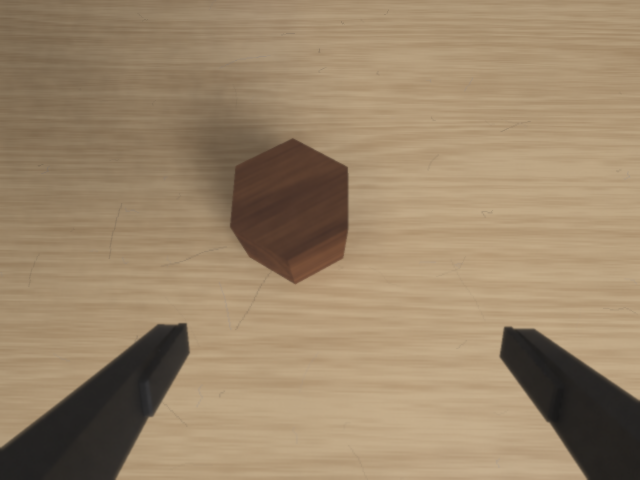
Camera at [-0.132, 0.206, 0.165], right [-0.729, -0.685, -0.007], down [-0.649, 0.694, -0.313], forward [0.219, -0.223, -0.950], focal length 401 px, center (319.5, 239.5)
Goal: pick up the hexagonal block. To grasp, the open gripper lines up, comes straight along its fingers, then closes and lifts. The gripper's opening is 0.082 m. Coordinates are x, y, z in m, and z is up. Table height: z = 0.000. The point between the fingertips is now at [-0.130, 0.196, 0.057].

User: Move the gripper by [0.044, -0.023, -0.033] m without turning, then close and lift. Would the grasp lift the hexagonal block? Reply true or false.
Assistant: true

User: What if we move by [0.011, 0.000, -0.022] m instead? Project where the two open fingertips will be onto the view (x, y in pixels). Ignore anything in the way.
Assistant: [186, 320] and [442, 323]

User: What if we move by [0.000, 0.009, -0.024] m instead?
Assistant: [191, 365] and [451, 368]

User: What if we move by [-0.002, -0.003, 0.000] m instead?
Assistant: [203, 334] and [514, 338]

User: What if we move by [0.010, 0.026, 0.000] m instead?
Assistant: [87, 384] and [408, 388]

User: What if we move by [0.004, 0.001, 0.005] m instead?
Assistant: [170, 329] and [494, 332]

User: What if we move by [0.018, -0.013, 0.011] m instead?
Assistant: [169, 247] and [491, 250]

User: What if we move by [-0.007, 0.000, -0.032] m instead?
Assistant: [232, 359] and [477, 362]
